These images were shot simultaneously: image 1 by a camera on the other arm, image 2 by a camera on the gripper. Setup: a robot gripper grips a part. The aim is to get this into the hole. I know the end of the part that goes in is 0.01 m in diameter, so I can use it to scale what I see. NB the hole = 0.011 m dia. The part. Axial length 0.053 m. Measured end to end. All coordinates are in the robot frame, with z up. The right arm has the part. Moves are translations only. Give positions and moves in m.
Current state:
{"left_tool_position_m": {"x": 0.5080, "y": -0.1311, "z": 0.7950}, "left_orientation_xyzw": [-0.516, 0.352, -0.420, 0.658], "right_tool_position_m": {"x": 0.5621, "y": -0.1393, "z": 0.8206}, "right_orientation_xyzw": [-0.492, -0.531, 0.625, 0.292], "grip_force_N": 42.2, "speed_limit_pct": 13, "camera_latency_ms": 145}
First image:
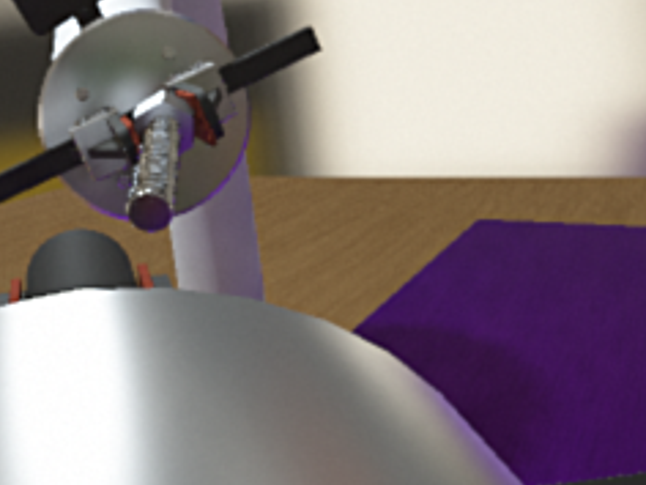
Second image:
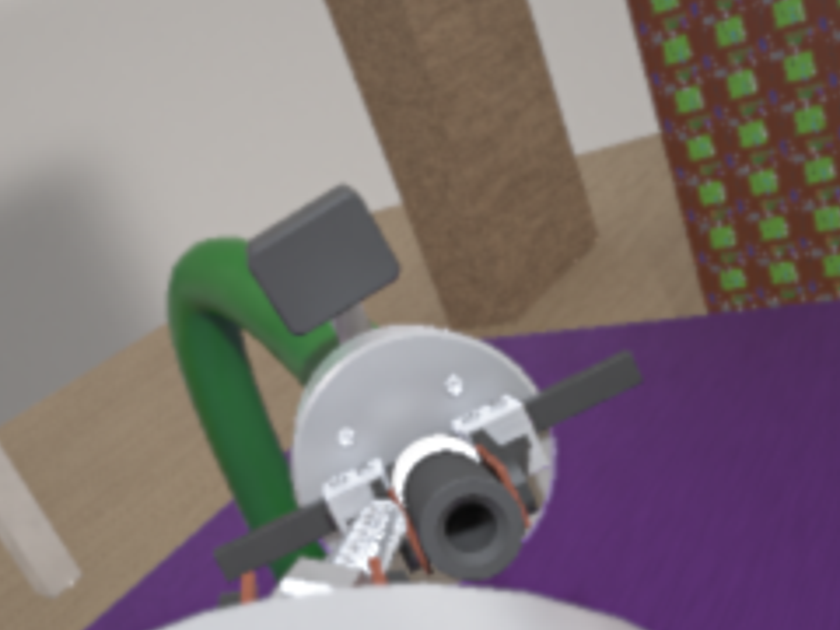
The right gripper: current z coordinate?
0.8206 m

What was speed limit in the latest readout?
13%
